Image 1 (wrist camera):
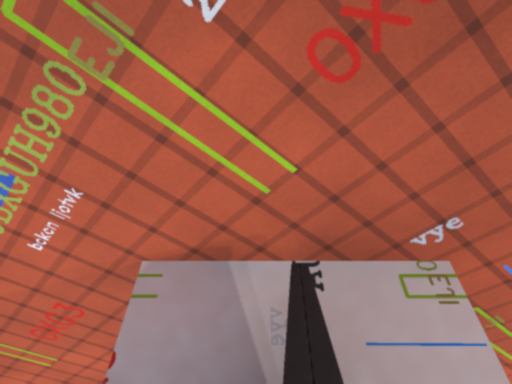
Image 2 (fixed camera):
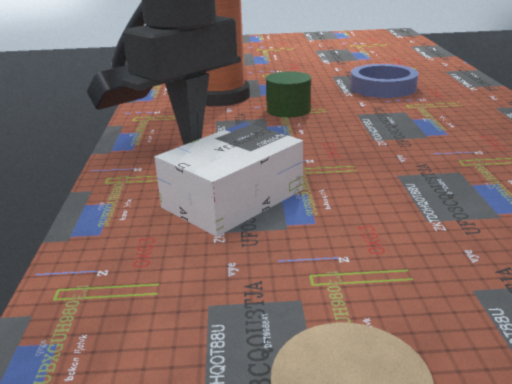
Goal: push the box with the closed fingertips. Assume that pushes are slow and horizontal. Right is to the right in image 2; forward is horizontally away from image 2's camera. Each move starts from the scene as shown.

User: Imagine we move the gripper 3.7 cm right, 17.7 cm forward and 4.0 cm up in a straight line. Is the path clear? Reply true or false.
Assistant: true

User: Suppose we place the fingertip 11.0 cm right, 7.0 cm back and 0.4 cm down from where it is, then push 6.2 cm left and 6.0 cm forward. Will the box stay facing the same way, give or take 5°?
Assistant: No

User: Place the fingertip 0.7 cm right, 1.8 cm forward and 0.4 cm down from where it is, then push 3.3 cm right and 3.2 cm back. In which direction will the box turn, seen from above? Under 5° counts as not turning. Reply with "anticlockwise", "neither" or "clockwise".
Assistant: clockwise

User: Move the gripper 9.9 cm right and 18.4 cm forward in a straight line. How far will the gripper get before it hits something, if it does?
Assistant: About 20.0 cm

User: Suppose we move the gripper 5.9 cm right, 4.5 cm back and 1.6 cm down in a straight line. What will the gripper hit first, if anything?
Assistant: The box

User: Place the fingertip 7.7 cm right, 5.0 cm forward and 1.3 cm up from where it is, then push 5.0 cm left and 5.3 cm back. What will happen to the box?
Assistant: It slides, and turns counterclockwise by about 20° (seen from above).

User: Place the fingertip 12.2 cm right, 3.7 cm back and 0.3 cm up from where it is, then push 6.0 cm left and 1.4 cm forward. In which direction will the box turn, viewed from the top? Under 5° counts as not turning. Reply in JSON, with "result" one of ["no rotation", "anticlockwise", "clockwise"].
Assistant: {"result": "anticlockwise"}

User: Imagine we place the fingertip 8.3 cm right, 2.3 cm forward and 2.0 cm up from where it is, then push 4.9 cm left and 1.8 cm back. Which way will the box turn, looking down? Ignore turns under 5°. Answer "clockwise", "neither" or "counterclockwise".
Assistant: counterclockwise

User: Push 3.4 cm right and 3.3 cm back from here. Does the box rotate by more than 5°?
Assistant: No.

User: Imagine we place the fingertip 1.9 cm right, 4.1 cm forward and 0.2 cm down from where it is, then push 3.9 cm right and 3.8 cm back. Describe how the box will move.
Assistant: It slides, and turns clockwise by about 20° (seen from above).
